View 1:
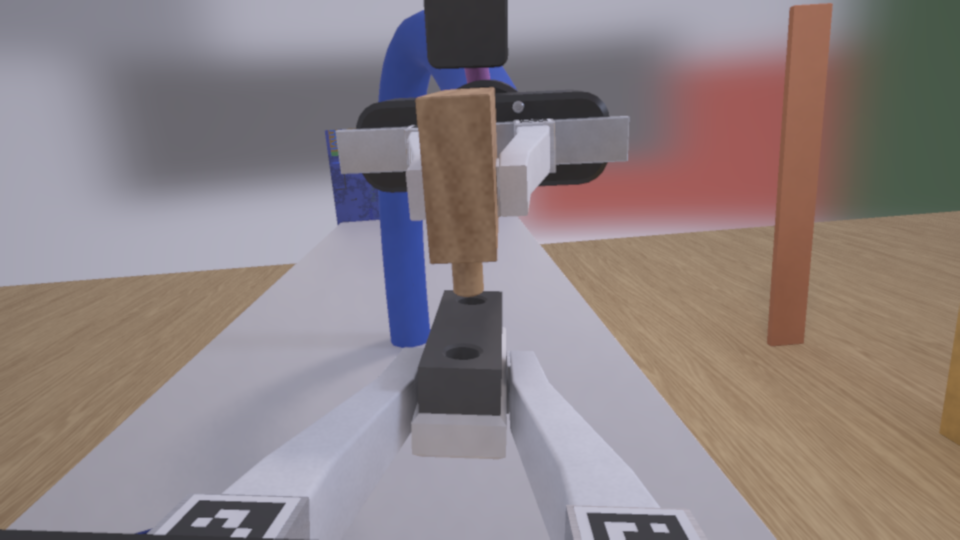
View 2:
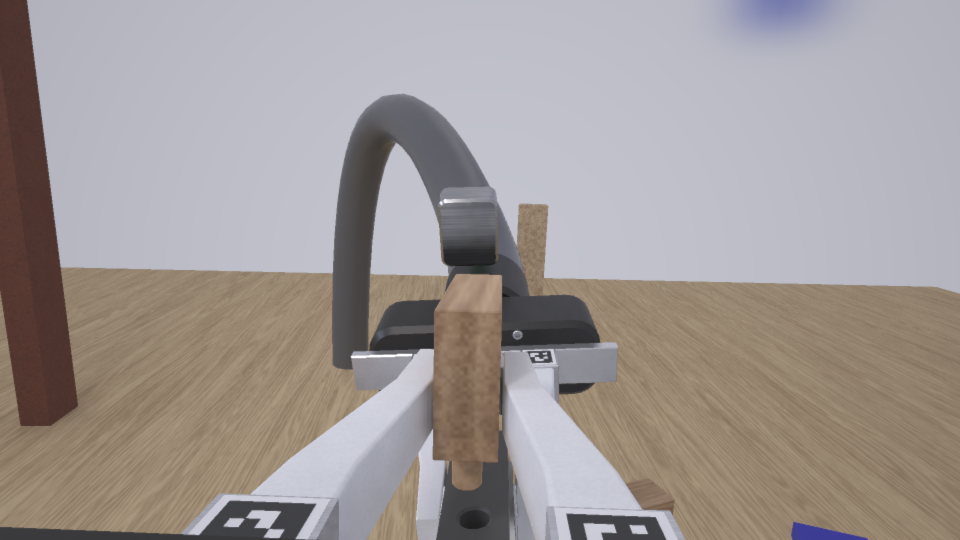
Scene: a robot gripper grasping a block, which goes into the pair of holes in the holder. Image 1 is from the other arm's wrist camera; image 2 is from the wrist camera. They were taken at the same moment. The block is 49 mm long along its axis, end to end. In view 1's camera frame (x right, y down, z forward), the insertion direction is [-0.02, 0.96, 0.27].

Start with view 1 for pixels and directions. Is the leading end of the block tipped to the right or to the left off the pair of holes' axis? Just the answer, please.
right
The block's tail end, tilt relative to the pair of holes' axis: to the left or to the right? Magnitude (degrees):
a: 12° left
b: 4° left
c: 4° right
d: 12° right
b
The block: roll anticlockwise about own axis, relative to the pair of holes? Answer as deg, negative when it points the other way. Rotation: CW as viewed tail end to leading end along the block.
0
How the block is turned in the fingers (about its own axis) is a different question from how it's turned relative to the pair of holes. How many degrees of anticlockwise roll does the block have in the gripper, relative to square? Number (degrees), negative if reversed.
0
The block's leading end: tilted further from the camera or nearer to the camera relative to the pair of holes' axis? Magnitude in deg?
further, 4°
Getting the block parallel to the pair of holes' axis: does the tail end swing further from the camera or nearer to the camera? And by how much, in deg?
further, 4°
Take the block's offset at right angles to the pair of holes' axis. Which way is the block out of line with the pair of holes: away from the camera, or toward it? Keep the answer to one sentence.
It is out of line away from the camera.
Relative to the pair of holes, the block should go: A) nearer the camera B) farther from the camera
A
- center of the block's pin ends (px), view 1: (472,266)
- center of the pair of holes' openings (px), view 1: (467,322)
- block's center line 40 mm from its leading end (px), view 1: (464,124)
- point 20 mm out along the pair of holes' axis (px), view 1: (468,253)
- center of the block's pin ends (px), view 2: (471,449)
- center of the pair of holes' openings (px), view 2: (477,476)
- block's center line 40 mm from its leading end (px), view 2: (473,318)
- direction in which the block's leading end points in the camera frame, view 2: [-0.02, 0.99, 0.14]
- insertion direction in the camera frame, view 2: [0.04, 0.98, 0.20]
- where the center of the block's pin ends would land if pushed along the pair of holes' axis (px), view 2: (473,492)
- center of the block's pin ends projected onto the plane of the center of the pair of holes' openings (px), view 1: (472,312)
